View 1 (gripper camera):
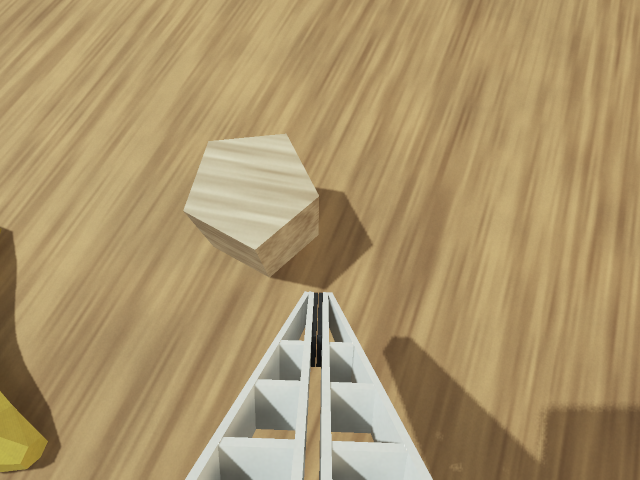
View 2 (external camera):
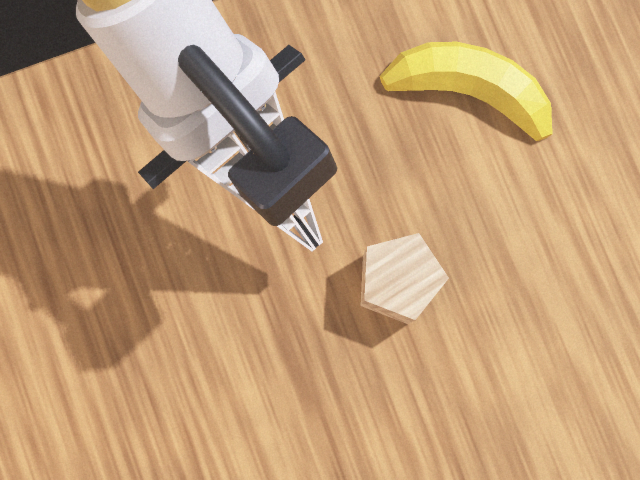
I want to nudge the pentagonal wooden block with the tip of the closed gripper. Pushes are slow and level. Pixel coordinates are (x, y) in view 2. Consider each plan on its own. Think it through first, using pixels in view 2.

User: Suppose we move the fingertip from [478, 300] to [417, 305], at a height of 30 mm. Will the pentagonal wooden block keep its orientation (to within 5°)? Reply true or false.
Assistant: Center of mass: [399, 279]
Looking along the push, its line passes 18 mm left of the center of mass.
Pushing on the left turns it clockwise.
Answer: false

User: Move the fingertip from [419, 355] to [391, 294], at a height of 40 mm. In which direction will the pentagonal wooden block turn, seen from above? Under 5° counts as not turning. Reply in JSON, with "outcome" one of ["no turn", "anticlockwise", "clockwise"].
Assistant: Center of mass: [399, 279]
Looking along the push, its line passes 11 mm left of the center of mass.
Pushing on the left turns it clockwise.
Answer: {"outcome": "clockwise"}

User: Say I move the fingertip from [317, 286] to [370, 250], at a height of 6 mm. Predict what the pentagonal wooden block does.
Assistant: Center of mass: [399, 279]
Looking along the push, its line passes 27 mm left of the center of mass.
Pushing on the left turns it clockwise.
Answer: It slides, and turns clockwise by about 20° (seen from above).

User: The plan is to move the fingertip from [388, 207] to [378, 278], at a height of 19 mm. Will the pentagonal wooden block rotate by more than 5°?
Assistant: Center of mass: [399, 279]
Looking along the push, its line passes 14 mm right of the center of mass.
Pushing on the right turns it counterclockwise.
Answer: Yes.

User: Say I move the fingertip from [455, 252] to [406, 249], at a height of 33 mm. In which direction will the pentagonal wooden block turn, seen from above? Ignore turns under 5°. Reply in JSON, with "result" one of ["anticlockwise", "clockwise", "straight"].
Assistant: Center of mass: [399, 279]
Looking along the push, its line passes 18 mm right of the center of mass.
Pushing on the right turns it counterclockwise.
Answer: {"result": "anticlockwise"}
